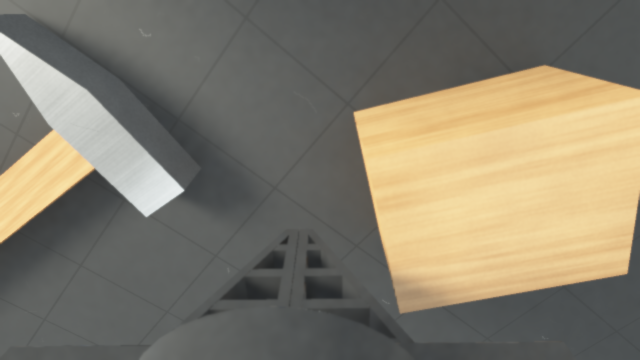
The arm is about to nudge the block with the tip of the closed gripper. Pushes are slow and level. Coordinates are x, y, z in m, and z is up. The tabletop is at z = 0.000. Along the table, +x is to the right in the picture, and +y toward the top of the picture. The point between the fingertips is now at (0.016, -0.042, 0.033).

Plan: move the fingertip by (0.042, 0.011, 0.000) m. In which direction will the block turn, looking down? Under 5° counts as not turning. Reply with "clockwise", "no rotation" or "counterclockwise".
no rotation

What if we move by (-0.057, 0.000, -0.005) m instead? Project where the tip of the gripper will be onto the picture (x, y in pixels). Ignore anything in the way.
(144, 235)
